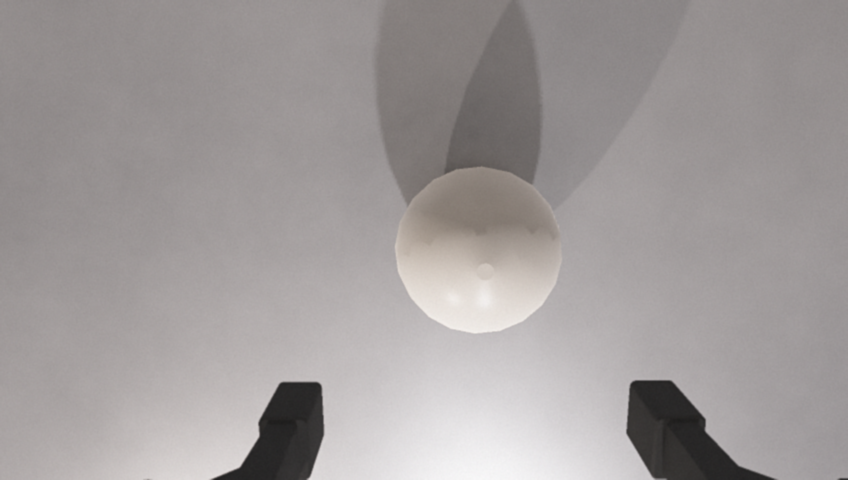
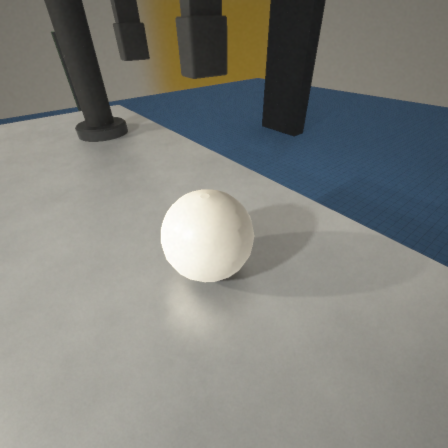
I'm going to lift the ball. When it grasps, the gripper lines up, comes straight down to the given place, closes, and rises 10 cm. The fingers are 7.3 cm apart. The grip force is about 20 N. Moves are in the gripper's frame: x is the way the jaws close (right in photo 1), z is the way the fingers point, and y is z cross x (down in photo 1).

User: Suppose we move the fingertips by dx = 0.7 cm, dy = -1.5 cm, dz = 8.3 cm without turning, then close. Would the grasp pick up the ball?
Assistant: No.
